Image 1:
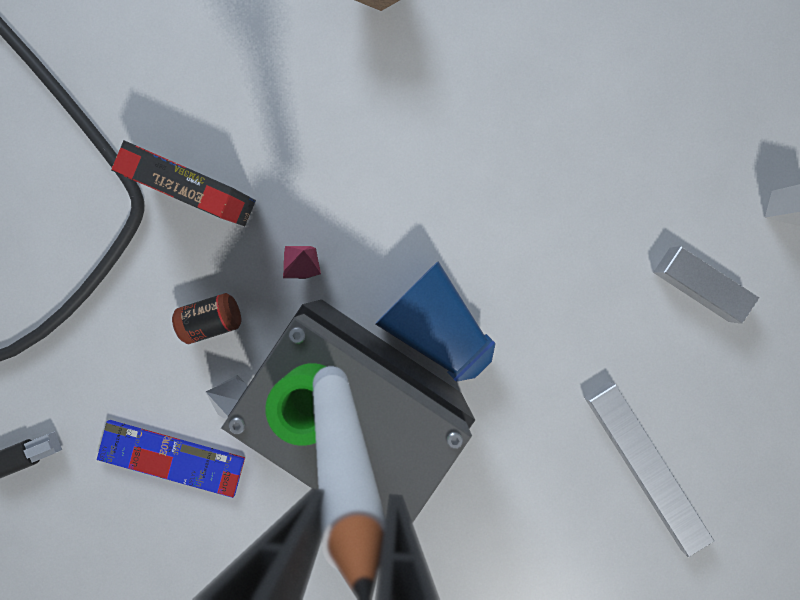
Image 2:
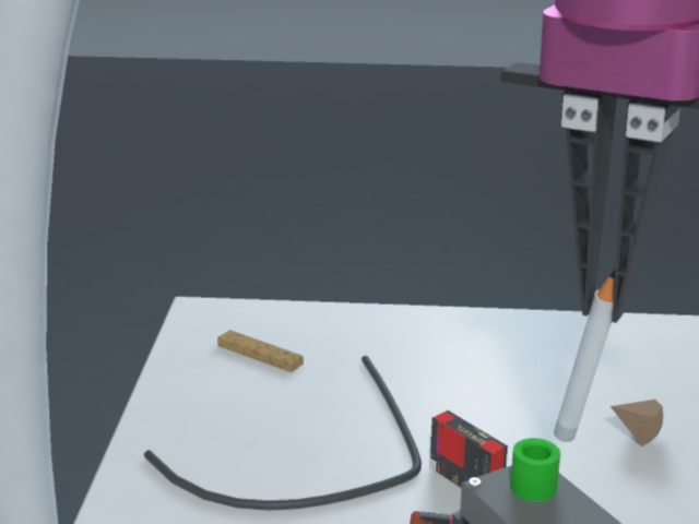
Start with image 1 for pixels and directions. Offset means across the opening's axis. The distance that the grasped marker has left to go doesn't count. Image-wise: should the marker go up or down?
Down
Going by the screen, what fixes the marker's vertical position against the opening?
Bring it lower
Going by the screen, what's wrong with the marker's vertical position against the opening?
It's high
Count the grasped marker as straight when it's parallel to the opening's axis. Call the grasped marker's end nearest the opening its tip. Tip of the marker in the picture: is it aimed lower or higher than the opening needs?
higher
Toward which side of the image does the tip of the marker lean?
Left
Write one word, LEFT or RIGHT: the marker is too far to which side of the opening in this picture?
RIGHT
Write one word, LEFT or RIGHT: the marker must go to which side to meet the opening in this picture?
LEFT
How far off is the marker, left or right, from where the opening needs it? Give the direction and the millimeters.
12 mm right
